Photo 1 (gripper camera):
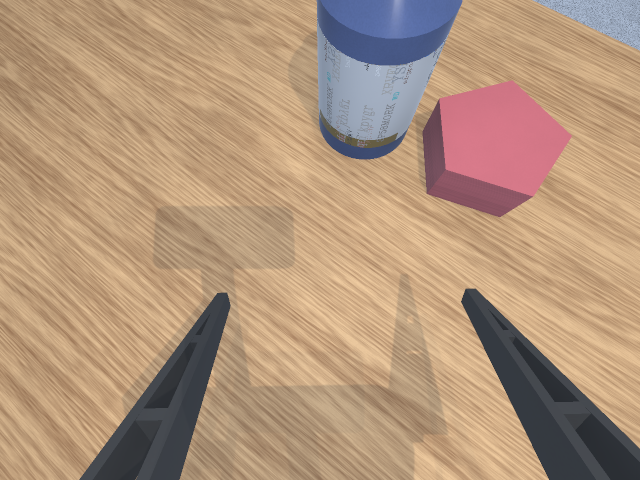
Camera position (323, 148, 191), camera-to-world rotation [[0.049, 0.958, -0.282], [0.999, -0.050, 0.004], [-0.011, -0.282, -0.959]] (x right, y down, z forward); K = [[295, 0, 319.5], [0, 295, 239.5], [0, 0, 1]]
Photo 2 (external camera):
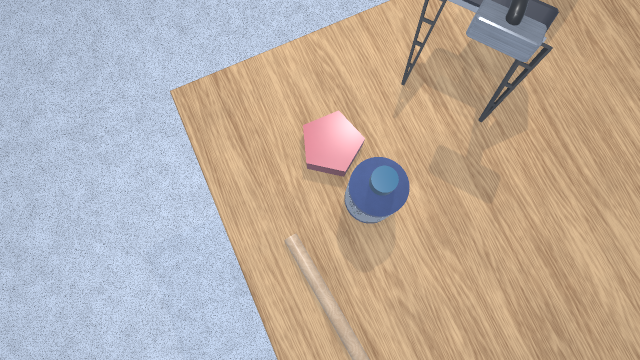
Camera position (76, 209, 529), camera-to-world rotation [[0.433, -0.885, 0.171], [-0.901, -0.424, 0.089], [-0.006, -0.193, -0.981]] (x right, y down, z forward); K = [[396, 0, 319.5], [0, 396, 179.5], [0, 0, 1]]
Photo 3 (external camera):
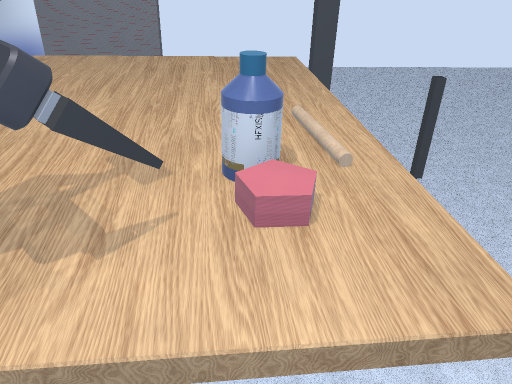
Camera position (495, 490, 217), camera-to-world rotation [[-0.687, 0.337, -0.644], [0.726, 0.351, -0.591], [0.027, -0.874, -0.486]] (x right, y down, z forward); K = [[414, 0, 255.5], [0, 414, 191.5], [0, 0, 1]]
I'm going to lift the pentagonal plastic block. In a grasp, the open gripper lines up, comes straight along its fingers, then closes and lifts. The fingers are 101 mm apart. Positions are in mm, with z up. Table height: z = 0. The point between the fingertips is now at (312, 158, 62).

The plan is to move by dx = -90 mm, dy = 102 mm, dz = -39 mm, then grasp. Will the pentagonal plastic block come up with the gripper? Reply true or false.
true
